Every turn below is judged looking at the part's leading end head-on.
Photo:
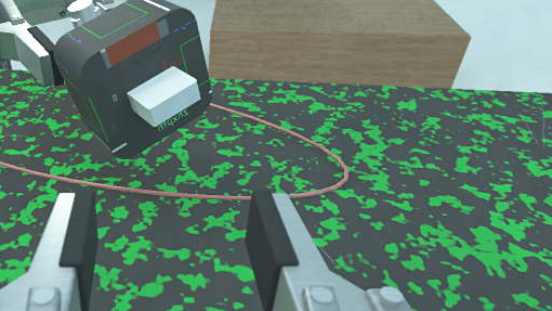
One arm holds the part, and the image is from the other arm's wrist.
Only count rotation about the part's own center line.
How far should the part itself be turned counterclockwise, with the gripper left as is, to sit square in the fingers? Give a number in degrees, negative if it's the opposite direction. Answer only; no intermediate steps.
-14
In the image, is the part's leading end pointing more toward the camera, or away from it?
Toward
